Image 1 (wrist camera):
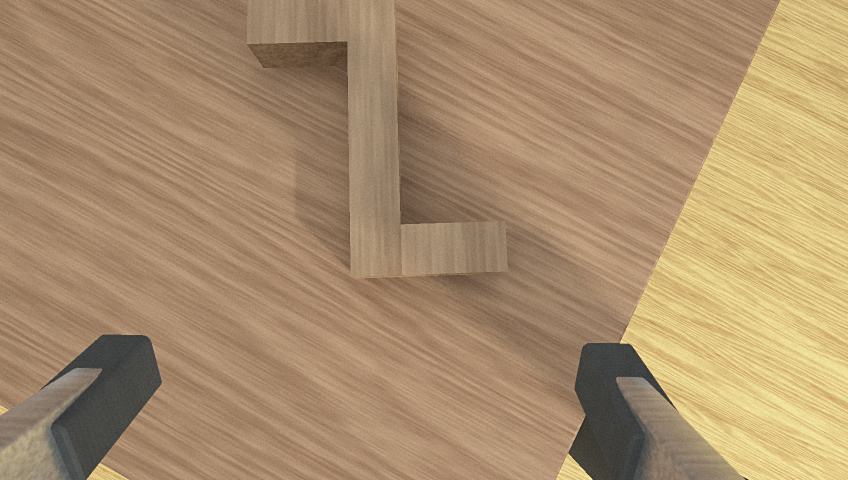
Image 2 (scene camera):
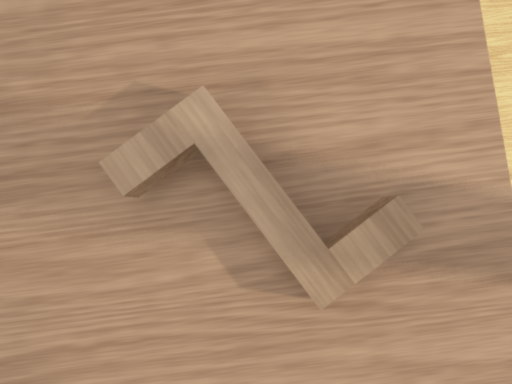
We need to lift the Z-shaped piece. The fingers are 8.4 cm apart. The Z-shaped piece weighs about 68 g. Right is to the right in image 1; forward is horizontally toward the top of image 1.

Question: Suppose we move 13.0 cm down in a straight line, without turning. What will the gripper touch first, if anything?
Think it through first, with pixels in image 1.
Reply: Path of the gripper's tip: [368, 363] to [398, 322]
Height above the table: 12.7 cm to -0.3 cm
After 12.4 cm, a finger hits the table at [292, 331].
Answer: The table
